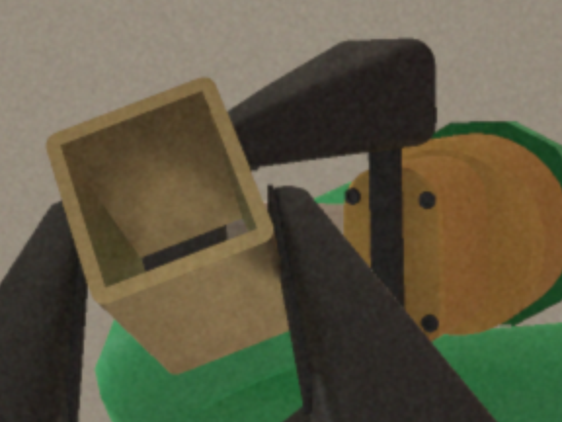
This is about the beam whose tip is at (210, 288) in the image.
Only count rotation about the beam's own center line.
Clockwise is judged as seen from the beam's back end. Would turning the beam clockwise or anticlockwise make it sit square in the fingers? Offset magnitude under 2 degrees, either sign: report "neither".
clockwise

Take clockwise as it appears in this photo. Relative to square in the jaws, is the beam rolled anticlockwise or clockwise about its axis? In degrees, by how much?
anticlockwise, 16 degrees

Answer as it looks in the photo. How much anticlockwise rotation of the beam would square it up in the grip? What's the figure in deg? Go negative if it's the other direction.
-16

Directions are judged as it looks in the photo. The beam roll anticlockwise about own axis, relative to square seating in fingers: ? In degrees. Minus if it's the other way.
16
